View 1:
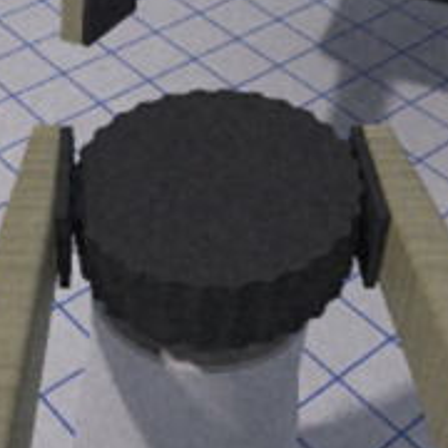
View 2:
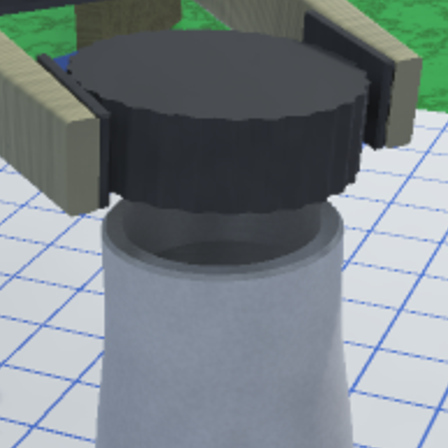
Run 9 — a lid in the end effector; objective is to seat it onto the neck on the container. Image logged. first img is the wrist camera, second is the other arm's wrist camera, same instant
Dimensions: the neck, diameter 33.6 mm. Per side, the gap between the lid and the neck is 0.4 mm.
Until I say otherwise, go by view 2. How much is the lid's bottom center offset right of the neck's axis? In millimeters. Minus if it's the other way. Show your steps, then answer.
Bottom at (211, 157), neck at (221, 220)
Gap along the axis ≈ 9.3 mm
Pushed straight on, it lands at (212, 219)
Its miss has a component of 8.9 px left
Scale that way ≈ 7.25 px/mm
Offset = 8.9 / 7.25 = 1.2 mm
Final answer: -1.2
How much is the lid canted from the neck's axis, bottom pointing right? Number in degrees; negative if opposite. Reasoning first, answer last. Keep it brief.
Bottom at (211, 157)
10 mm back along its center line: (216, 85)
If it were straight, that would be at (210, 86)
The difference has a component of 5.6 px right
At about 7.62 px/mm, that's 5.6 / 7.62 = 0.7 mm
Its upper end leans asin(0.7 / 10) = 4° that way, so its bottom points left
Final answer: -4
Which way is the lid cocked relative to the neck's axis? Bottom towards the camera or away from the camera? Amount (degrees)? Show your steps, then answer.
If it were straight, the lid would be seen about 67° from end-on
It's seen about 69° from end-on
Its upper end leans 69 - 67 = 2° away from the camera, so its bottom points towards the camera
Final answer: 2° towards
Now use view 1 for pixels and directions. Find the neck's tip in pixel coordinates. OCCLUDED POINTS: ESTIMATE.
(202, 279)
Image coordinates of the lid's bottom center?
(214, 240)
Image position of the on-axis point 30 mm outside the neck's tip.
(219, 124)
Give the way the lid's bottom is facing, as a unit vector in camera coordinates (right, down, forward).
[0.06, 0.72, 0.69]
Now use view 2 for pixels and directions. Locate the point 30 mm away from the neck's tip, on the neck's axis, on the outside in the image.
(219, 7)
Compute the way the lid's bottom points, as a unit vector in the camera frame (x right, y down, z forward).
[-0.04, 0.89, 0.45]
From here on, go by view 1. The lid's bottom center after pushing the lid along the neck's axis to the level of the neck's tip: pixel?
(208, 283)
